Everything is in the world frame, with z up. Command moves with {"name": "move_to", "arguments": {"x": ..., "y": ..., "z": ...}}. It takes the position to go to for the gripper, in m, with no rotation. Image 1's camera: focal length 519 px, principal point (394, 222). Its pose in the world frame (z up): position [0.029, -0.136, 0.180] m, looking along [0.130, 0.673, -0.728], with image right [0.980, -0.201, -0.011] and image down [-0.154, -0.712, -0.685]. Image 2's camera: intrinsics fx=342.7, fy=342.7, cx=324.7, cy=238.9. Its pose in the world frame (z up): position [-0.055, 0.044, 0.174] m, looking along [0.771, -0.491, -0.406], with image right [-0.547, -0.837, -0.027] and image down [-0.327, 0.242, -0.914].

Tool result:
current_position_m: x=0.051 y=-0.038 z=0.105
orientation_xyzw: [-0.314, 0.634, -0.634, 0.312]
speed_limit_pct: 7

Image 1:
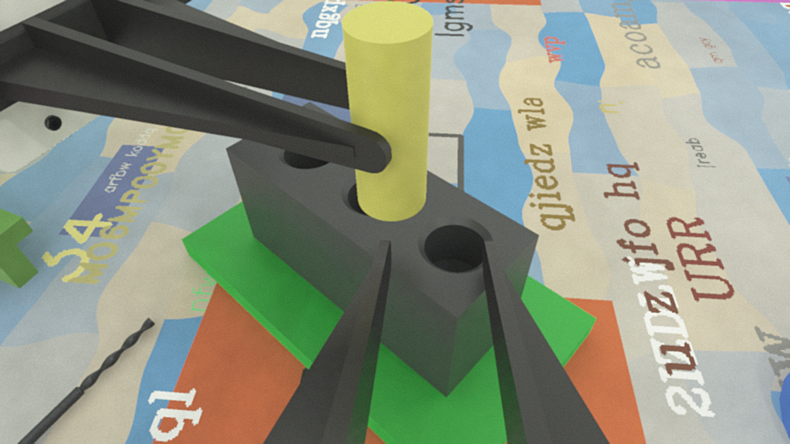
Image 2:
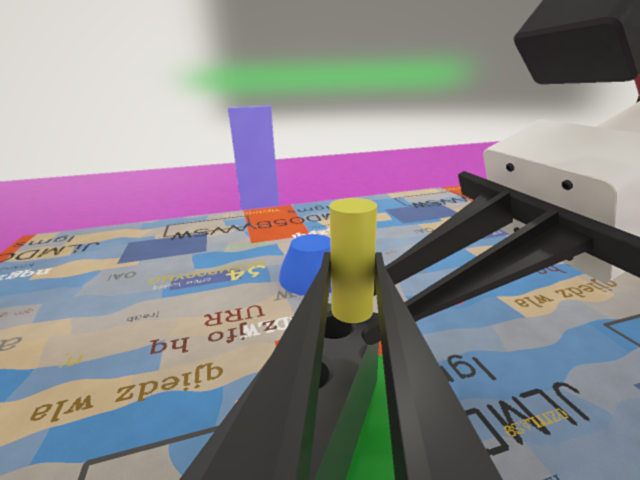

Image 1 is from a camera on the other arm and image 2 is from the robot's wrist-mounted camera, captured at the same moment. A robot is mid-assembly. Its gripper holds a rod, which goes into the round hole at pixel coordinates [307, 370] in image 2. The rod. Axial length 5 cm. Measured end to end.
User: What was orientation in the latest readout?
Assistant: [-0.314, 0.634, -0.634, 0.312]
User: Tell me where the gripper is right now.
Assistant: x=0.051 y=-0.038 z=0.105
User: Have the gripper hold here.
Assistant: {"name": "move_to", "arguments": {"x": 0.051, "y": -0.038, "z": 0.105}}
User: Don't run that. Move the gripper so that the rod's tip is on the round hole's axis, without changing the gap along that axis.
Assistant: {"name": "move_to", "arguments": {"x": 0.050, "y": -0.013, "z": 0.105}}
